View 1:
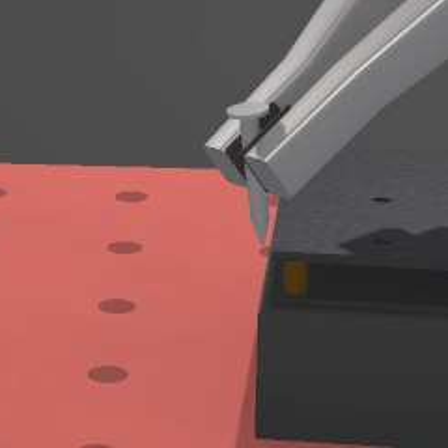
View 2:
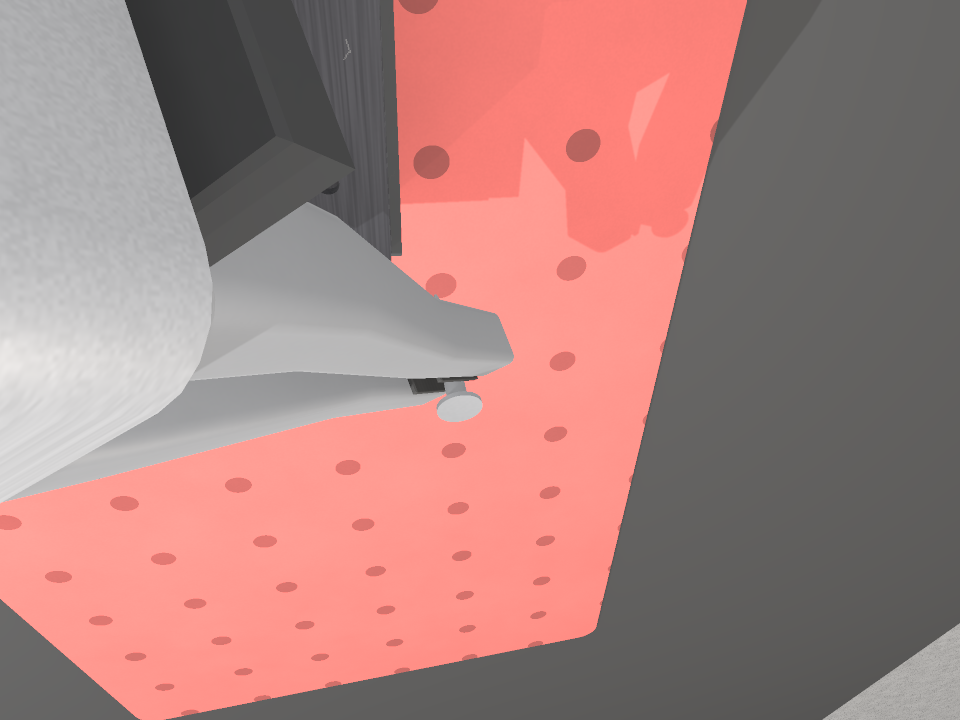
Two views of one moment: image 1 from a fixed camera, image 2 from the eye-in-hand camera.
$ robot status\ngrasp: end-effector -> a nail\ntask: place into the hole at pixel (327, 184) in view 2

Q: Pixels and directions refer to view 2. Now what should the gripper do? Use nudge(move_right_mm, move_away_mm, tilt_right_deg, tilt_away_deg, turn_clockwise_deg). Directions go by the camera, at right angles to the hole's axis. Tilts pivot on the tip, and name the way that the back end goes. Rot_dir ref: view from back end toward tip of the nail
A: nudge(-22.8, -25.1, -6, -7, 0)
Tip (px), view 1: [263, 245]
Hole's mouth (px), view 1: [382, 242]
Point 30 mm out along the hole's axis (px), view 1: [386, 113]
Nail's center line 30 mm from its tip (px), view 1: [248, 115]
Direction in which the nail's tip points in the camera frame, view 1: [0.12, 0.97, 0.20]
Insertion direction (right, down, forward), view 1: [-0.02, 0.99, 0.12]
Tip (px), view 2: [435, 295]
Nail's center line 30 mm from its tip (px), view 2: [458, 402]
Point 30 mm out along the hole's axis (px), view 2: [316, 274]
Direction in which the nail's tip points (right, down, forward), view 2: [-0.19, -0.78, 0.60]
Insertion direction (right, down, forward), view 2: [-0.10, -0.70, 0.71]
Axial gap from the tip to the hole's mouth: 3.9 mm
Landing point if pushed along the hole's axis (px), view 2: [434, 284]
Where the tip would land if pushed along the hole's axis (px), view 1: [262, 262]
